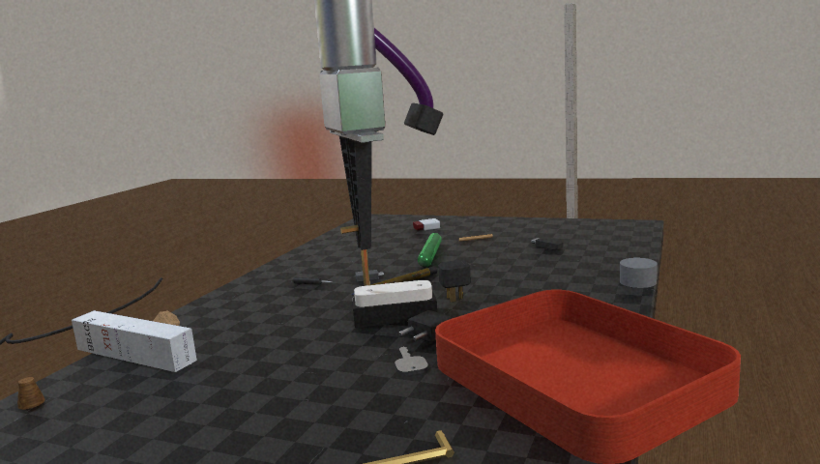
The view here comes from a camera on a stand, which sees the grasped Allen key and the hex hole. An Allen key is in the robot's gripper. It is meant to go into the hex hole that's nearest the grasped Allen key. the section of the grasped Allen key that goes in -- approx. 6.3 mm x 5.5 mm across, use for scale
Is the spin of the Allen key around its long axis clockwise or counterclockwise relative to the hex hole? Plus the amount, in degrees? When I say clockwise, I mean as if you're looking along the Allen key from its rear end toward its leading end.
Can't tell exactly from this view: probably between 11° clockwise and 63° counterclockwise. I'd look again from closer, or from another side.
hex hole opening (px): (369, 290)
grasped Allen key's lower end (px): (366, 284)
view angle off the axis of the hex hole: 71°
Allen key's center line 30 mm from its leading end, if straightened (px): (364, 256)
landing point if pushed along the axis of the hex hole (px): (367, 291)
